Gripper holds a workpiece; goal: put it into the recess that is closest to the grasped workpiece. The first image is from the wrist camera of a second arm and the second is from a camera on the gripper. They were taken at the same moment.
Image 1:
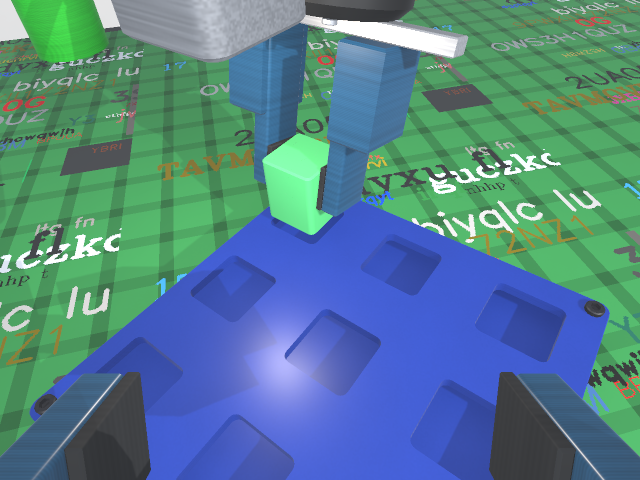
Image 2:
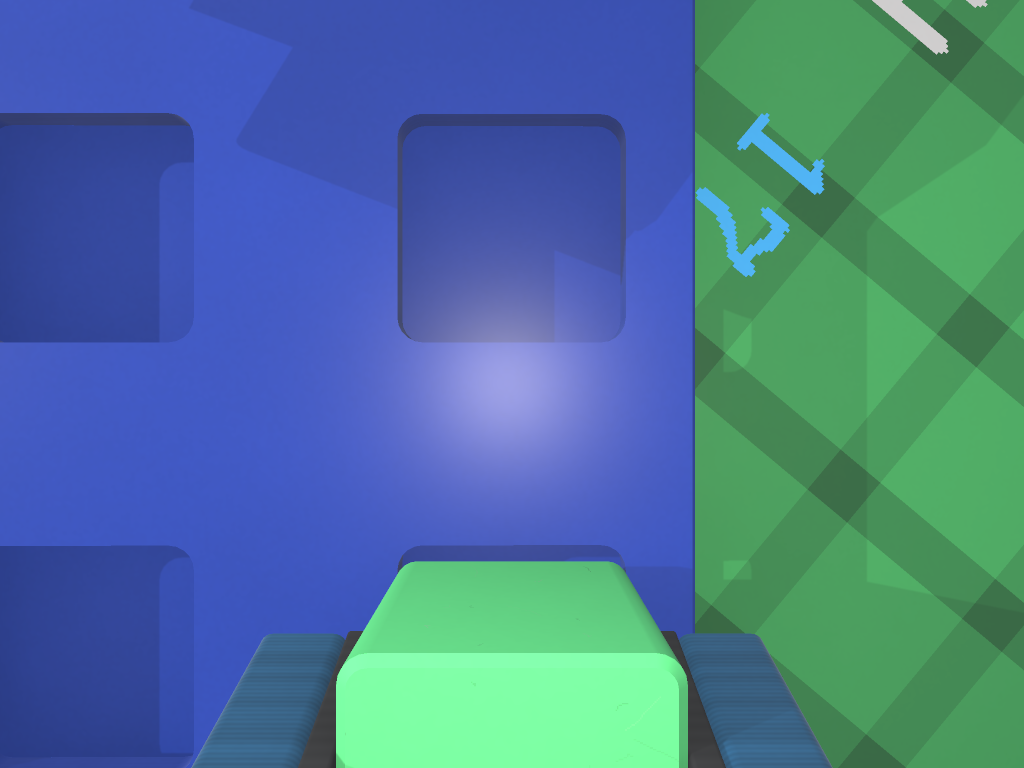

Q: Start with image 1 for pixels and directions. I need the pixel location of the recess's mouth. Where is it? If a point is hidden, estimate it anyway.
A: [307, 217]

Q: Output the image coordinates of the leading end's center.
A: [307, 210]

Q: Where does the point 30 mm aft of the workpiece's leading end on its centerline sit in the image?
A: [303, 158]

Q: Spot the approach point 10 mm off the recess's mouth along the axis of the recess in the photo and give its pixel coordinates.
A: [306, 202]

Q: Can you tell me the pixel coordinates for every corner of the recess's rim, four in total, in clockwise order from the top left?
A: [268, 223], [302, 193], [346, 212], [313, 245]

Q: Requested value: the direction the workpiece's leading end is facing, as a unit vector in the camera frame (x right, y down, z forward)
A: [0.04, 0.70, 0.72]

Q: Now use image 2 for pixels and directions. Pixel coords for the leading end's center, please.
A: [512, 674]

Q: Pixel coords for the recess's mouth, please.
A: [511, 659]

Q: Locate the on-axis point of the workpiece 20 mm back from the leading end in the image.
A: [512, 757]

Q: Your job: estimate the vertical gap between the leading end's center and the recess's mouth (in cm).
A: 0.45 cm

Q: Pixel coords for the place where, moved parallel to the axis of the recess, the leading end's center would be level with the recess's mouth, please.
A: [511, 661]

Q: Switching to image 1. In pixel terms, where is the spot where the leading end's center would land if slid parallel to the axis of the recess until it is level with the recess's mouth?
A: [307, 217]

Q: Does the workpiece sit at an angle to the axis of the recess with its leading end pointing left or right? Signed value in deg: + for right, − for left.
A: 0
